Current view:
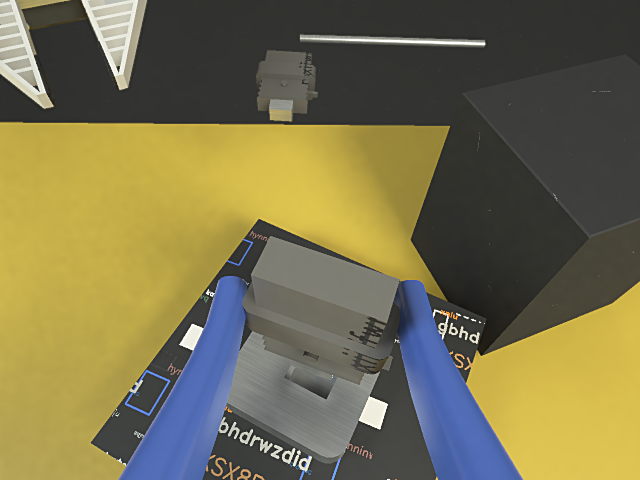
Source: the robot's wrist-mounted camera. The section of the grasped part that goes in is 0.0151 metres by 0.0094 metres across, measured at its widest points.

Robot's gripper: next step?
Tilt the grasped part's back end 3 deg further from the camera, pivoting on its tip. Roll it 7 deg clockwise, as seen from its back end. Shift the grasped part 1.9 mm nearer to the camera. Then slide it straight in.
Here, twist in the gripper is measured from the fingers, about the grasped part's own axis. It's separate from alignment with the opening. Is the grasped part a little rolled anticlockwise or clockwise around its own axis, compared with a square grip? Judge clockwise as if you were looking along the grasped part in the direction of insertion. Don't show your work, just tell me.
clockwise
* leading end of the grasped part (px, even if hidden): [315, 361]
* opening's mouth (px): [312, 374]
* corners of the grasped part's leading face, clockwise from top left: [301, 342], [338, 356], [330, 380], [291, 365]
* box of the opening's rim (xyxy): [284, 350, 340, 399]
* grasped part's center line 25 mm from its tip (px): [318, 336]
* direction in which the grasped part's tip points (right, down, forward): [-0.05, 0.53, 0.85]
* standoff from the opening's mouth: 8.8 mm
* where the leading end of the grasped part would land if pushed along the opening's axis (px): [314, 369]
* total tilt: 3 deg
